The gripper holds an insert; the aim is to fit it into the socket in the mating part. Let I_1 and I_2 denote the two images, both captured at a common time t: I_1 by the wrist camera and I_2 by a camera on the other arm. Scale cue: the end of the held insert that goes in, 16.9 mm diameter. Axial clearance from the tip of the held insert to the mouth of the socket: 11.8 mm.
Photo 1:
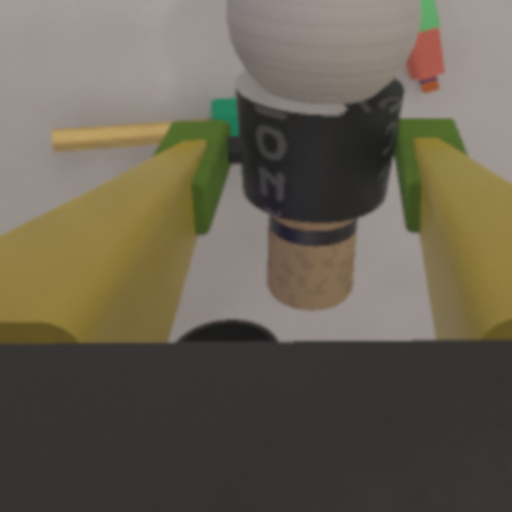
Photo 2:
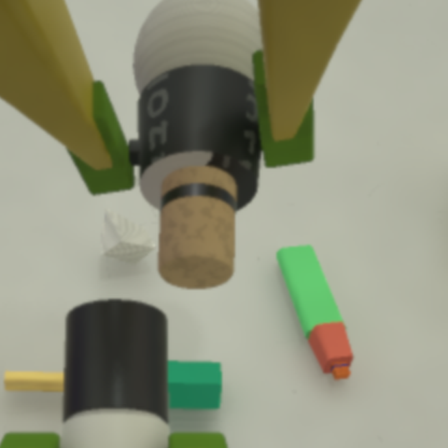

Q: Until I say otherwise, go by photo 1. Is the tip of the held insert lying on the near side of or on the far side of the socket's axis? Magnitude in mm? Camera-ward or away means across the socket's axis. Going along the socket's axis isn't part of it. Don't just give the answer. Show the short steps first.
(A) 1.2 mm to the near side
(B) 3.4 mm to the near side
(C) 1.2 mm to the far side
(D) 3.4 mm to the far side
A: Photo 1: tip at (309, 286), socket at (225, 353)
Photo 2: tip at (195, 273), socket at (116, 321)
Let g be the gap along the axis, d the offset away from photo 1's camera, and s the offset to the right in photo 1
s ≈ 16.8 mm
In photo 1 it looks 10.7 mm out along the axis: 0.79 g + 0.61 d - 0.04 s = 10.7
In photo 2 it looks 10.6 mm out along the axis: 0.92 g - 0.4 d + 0.07 s = 10.6
Solving: g = 11.7 mm, d = 3.4 mm
So: D

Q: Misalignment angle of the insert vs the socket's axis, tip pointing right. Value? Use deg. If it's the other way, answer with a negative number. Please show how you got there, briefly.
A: Tip at (309, 286)
50 mm back along its center line: (322, 39)
If it were straight, that would be at (307, 38)
The difference has a component of 14.3 px right
At about 5.71 px/mm, that's 14.3 / 5.71 = 2.5 mm
Its tail end leans asin(2.5 / 50) = 3° that way, so its tip points left
So: -3
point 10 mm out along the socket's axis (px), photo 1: (222, 309)
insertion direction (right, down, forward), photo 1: [0.00, 0.95, 0.32]
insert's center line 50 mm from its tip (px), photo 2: (202, 81)
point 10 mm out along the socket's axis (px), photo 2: (117, 278)
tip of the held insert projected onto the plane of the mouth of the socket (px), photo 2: (196, 323)
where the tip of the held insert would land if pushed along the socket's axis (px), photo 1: (310, 337)
